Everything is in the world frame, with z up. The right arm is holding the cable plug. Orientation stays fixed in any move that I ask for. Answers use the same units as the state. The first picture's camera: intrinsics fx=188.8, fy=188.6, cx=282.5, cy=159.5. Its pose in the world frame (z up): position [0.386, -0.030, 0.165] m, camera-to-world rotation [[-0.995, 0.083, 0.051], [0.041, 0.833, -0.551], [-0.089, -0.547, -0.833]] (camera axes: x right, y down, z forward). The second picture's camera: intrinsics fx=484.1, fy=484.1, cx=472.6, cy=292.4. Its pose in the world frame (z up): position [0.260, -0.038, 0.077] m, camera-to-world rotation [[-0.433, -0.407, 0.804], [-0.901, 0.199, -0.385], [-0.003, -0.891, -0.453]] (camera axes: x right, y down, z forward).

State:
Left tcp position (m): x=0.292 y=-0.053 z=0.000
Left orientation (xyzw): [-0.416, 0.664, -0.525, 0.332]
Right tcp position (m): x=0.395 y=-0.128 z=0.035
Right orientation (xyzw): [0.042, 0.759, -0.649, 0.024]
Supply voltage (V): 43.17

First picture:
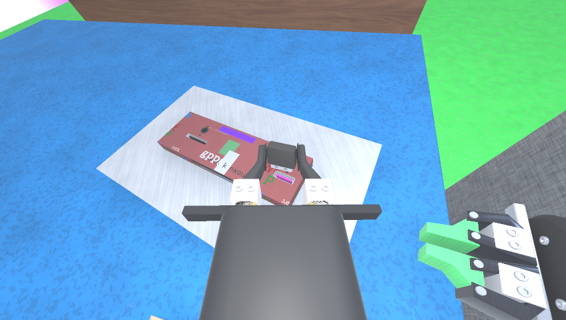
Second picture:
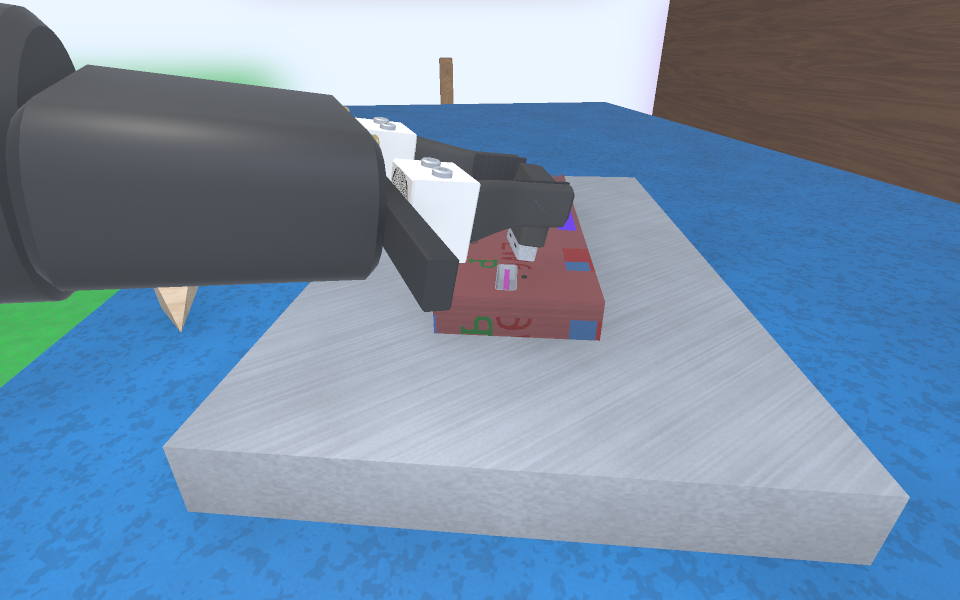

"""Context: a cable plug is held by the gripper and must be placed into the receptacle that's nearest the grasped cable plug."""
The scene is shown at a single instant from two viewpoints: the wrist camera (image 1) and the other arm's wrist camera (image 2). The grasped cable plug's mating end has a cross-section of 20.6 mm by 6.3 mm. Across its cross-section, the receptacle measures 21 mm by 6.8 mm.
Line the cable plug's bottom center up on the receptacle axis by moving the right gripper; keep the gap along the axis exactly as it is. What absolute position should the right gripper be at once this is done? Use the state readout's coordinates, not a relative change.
x=0.394 y=-0.123 z=0.035

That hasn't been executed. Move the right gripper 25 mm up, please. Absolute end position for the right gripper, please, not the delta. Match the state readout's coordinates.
x=0.395 y=-0.128 z=0.060

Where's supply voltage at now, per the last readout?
43.17 V
